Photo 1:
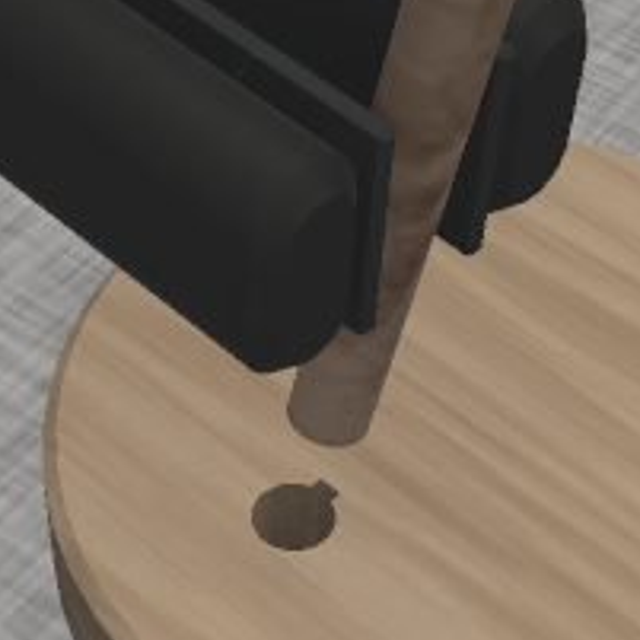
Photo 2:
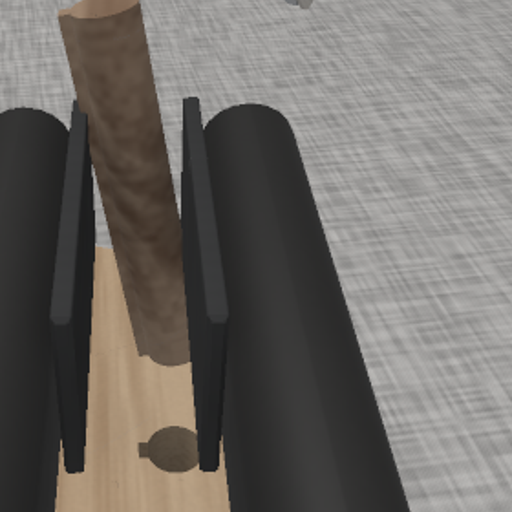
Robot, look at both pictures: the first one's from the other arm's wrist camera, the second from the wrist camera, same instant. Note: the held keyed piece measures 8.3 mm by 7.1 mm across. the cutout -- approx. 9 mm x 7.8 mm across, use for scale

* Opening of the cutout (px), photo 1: (293, 516)
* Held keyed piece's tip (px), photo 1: (328, 415)
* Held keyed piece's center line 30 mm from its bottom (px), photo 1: (420, 121)
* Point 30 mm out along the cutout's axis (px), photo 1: (308, 282)
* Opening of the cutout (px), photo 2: (175, 448)
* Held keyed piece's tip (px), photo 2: (174, 346)
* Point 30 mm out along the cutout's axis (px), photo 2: (178, 284)
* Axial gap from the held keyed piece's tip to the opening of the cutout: 1.7 cm
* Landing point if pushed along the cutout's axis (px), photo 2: (173, 430)
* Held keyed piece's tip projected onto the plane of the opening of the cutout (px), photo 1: (318, 535)
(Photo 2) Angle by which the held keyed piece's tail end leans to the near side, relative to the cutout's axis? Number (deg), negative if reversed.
-3.3
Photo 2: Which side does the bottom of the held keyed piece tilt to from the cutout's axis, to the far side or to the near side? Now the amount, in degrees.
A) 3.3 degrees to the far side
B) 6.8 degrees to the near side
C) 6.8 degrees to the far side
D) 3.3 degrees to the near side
D
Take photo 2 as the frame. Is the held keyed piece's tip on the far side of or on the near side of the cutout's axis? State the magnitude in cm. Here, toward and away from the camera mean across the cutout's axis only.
Far side, 0.3 cm
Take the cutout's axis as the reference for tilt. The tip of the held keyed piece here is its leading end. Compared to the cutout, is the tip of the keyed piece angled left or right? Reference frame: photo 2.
Right.
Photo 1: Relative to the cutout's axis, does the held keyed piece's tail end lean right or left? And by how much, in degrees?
Right, 9.2 degrees
